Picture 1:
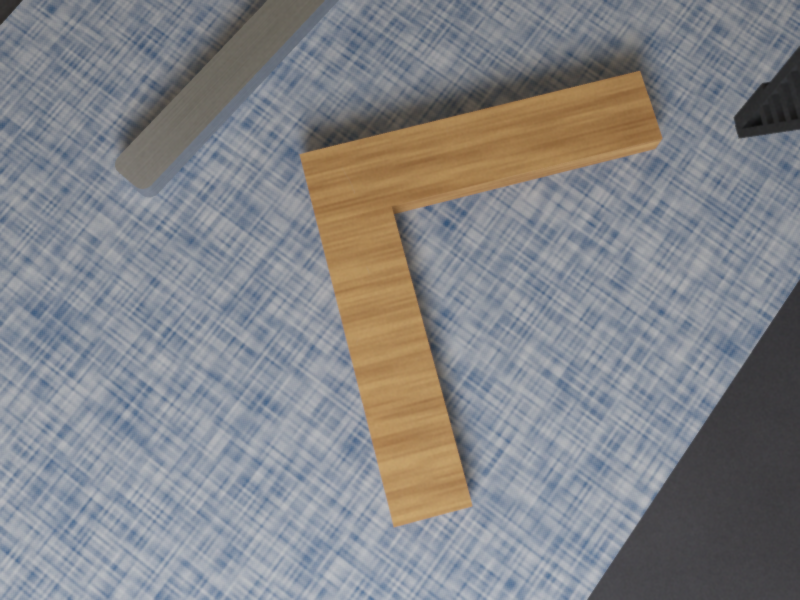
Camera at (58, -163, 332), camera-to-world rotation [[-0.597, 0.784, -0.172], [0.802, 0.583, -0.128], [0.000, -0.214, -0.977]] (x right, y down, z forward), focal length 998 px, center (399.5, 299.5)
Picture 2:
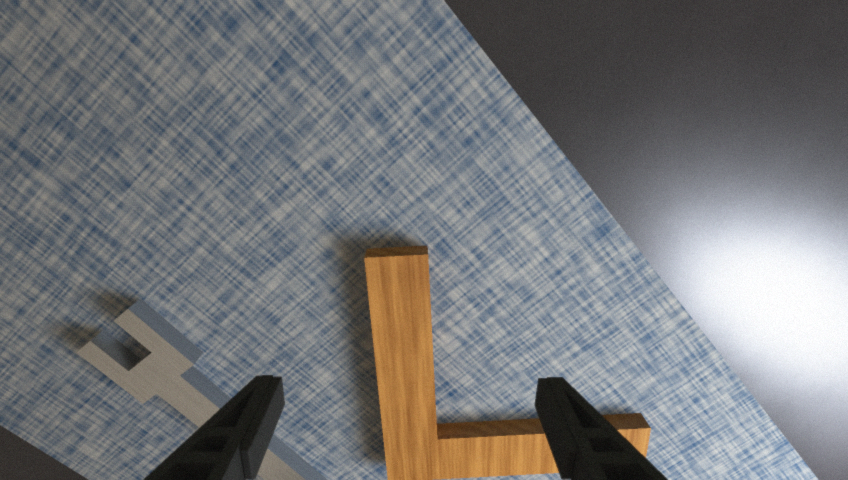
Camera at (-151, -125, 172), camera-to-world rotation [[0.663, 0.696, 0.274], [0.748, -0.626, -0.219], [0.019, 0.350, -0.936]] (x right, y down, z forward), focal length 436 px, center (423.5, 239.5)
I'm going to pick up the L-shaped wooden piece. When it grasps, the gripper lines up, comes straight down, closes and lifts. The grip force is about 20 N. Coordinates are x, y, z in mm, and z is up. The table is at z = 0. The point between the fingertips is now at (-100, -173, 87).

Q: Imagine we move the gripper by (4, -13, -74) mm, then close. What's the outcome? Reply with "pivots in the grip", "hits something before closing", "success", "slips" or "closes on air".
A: closes on air

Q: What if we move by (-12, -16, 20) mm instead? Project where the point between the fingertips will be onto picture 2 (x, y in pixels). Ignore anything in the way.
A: (310, 464)

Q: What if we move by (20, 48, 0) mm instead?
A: (623, 327)

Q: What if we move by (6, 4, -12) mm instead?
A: (435, 366)

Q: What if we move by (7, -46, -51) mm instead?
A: (333, 377)

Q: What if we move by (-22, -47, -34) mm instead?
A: (256, 357)

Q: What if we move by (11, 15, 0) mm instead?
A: (487, 383)

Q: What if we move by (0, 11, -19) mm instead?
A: (442, 322)

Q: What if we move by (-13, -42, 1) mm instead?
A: (250, 454)
